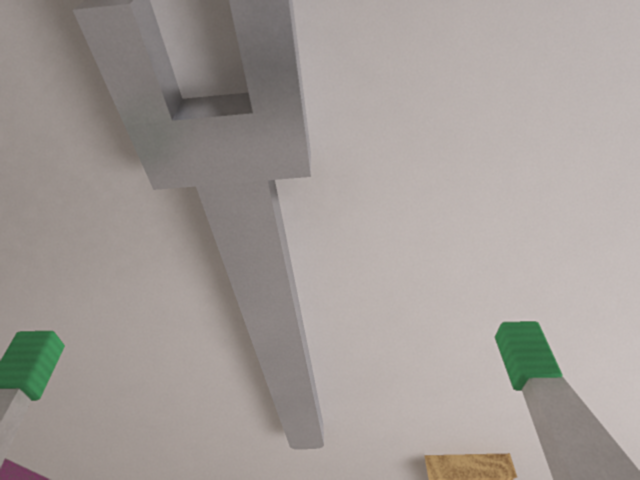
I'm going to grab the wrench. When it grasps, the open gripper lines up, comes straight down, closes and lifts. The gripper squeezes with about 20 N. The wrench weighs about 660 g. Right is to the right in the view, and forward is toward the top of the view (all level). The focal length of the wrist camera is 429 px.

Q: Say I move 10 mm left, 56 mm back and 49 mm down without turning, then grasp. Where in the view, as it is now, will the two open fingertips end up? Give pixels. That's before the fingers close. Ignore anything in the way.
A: (142, 311) and (399, 306)

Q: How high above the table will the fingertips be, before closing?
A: 8 mm

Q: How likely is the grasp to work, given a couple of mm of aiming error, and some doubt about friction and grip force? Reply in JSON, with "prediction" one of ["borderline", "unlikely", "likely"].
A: {"prediction": "likely"}
